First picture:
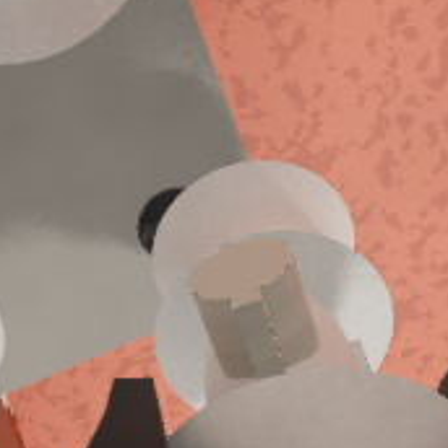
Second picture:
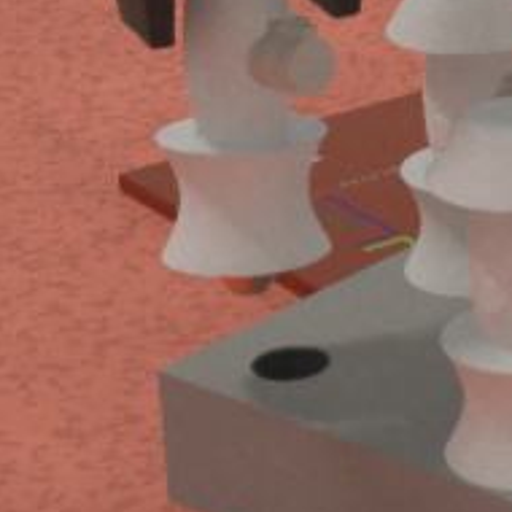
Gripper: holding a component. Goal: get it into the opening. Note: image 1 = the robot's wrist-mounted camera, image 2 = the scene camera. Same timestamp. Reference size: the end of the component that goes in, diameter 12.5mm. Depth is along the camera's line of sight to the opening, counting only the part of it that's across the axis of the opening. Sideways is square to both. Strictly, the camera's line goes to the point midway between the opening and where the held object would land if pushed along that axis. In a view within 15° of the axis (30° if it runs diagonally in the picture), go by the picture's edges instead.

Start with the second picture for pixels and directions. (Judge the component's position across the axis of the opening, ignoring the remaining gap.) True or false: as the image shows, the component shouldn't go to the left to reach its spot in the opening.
True
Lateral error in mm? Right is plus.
-6.3 mm
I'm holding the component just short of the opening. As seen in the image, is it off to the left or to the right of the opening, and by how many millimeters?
To the left, 6.3 mm
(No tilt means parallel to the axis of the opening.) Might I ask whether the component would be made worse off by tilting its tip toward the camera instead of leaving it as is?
Yes
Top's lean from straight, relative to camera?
6° away from the camera.
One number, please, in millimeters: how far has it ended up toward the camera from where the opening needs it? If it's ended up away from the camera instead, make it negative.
+7.7 mm
